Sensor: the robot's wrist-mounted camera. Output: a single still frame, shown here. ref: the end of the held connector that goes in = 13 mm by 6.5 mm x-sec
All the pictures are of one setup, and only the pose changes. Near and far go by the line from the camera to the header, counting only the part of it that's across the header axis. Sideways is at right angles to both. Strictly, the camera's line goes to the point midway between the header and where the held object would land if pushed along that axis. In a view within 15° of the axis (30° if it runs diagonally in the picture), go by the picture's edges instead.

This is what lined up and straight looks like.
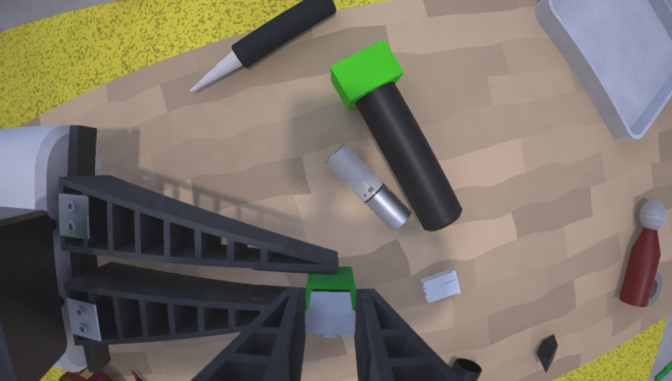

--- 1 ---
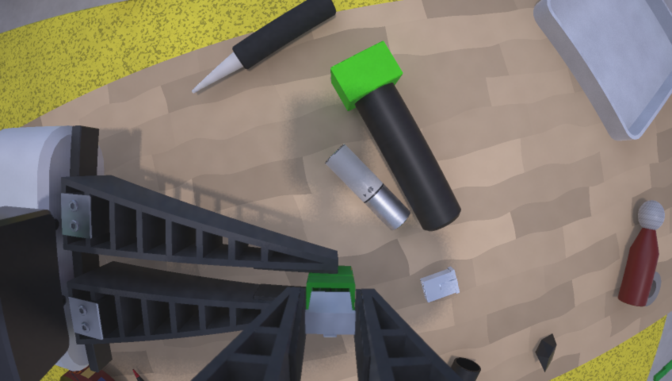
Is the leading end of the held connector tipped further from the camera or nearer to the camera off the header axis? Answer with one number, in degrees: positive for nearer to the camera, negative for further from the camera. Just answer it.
0.0
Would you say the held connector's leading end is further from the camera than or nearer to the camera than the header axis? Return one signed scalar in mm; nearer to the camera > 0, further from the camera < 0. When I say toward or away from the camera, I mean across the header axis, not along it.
0.0
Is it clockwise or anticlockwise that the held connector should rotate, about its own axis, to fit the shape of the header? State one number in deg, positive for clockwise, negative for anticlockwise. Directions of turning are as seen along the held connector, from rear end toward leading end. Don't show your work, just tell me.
0.0
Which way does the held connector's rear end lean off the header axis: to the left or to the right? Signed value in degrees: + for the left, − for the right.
0.0
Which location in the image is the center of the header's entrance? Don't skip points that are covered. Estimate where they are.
(330, 297)
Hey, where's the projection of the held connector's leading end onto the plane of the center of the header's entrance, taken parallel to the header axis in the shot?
(330, 297)
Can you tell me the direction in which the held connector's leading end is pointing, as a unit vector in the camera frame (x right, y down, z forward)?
[-0.02, -0.05, 1.00]

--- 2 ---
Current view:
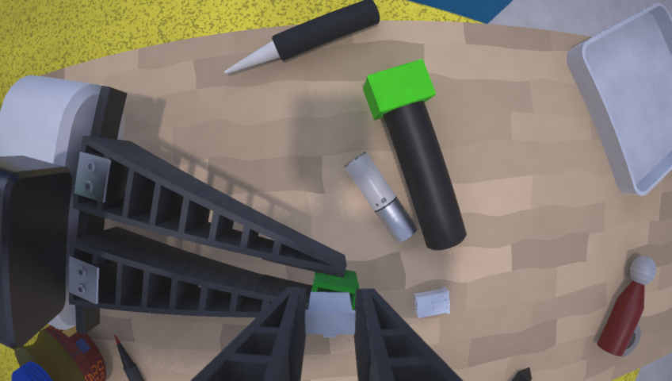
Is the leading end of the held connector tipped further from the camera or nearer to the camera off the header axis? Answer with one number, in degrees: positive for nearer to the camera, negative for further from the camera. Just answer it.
-0.8
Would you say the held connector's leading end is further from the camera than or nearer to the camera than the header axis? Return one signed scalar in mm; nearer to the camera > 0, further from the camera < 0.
1.8
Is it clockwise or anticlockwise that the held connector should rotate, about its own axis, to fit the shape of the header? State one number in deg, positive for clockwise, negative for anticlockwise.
10.0
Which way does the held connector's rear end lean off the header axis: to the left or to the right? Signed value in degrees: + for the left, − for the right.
-0.8
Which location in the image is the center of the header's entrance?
(334, 299)
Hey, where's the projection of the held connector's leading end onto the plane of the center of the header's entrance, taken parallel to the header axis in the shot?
(329, 294)
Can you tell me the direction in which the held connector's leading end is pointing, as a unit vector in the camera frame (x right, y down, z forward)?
[-0.03, -0.04, 1.00]

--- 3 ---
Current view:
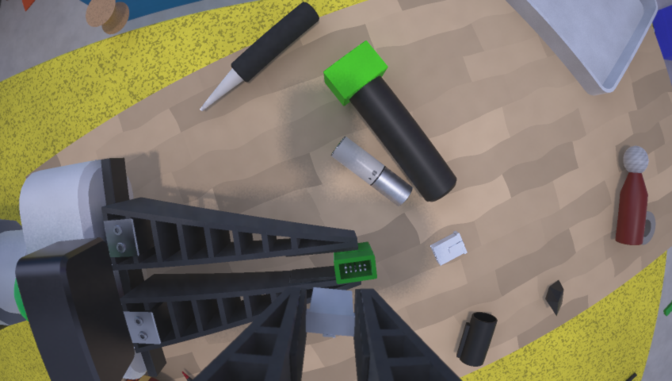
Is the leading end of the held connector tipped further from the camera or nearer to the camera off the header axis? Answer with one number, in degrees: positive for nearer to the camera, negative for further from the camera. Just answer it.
1.9
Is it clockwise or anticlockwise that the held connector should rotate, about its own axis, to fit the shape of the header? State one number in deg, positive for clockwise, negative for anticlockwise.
-13.0
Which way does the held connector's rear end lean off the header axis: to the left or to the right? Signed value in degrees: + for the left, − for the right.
1.8
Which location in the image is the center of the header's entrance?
(355, 269)
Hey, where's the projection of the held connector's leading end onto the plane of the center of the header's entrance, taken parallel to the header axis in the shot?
(331, 272)
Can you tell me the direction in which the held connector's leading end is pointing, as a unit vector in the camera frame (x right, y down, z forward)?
[0.01, -0.12, 0.99]

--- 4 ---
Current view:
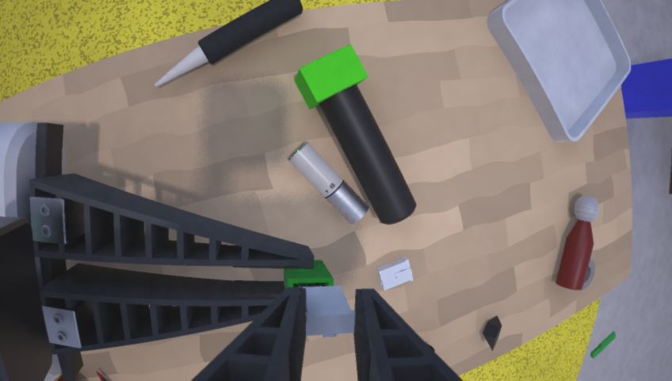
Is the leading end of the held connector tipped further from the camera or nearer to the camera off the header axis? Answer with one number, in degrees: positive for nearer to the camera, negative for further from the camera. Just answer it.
5.1
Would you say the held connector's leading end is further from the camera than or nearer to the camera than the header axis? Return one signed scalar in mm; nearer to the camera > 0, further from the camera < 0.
2.8
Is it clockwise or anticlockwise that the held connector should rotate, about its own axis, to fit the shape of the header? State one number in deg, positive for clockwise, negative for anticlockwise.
0.6
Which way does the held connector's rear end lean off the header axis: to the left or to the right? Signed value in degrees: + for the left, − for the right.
3.6
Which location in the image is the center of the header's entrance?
(310, 291)
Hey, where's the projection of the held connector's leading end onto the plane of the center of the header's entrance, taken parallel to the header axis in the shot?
(315, 282)
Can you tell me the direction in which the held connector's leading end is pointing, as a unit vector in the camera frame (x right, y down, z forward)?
[-0.19, -0.19, 0.96]

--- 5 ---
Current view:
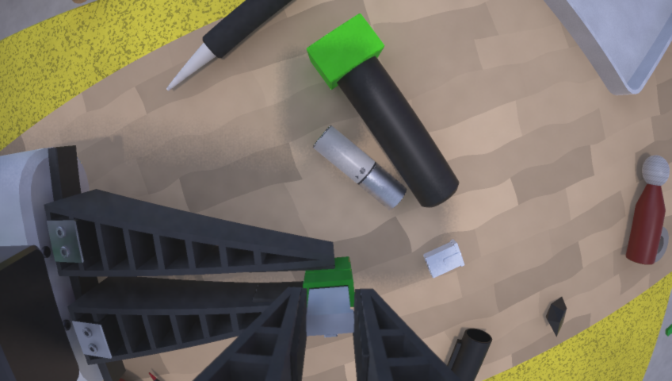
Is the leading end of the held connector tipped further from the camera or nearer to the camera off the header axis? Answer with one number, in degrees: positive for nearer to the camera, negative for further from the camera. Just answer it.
0.0
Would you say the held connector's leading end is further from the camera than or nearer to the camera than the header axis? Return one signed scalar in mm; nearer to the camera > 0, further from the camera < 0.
-0.2
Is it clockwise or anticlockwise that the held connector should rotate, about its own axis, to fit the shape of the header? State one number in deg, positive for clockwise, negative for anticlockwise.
0.0
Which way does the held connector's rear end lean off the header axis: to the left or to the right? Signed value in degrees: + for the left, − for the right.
0.1
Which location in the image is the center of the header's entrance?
(329, 295)
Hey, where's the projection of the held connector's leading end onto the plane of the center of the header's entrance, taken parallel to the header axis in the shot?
(329, 295)
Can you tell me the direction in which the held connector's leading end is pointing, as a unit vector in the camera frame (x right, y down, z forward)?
[-0.03, -0.15, 0.99]

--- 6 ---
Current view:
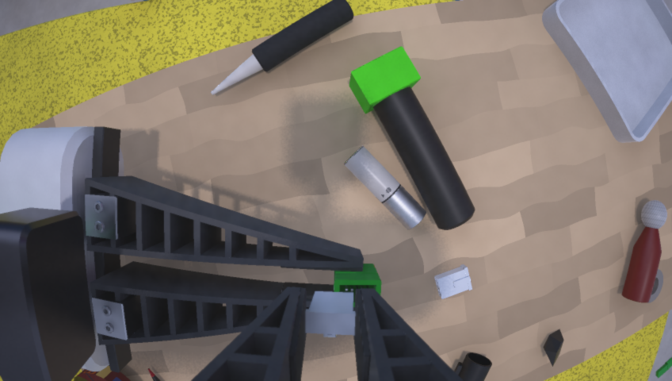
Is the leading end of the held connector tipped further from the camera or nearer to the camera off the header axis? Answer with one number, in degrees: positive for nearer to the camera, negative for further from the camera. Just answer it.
-0.4
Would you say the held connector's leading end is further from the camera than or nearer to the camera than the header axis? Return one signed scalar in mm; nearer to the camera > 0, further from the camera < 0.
1.6
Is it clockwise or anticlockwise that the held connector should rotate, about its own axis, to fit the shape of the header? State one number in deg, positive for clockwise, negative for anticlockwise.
0.0
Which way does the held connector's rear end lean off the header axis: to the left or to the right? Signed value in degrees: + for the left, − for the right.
4.0
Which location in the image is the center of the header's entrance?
(357, 293)
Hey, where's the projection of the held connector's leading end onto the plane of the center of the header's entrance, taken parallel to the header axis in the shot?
(334, 292)
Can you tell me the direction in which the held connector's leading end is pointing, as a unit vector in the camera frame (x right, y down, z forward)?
[0.05, -0.05, 1.00]

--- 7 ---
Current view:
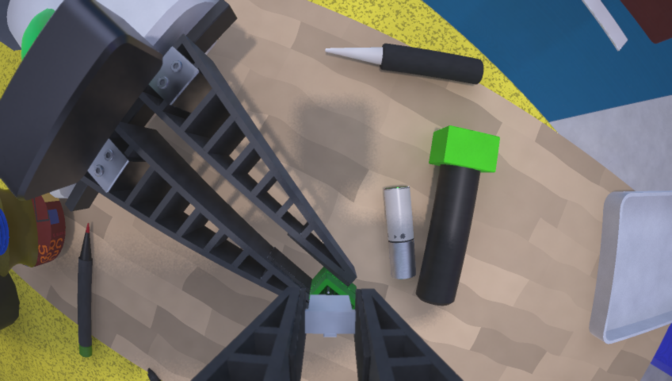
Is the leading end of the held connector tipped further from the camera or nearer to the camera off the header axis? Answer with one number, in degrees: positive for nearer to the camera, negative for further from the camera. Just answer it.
-4.1
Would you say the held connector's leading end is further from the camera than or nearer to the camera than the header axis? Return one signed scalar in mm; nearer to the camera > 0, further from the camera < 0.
3.6
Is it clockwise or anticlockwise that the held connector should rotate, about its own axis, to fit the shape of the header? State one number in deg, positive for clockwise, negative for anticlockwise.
39.0
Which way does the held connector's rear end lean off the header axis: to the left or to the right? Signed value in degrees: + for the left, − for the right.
-0.9
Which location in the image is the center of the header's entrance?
(334, 302)
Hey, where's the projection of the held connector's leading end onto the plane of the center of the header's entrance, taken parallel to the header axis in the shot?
(329, 293)
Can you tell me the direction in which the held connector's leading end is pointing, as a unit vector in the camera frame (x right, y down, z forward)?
[-0.04, 0.03, 1.00]
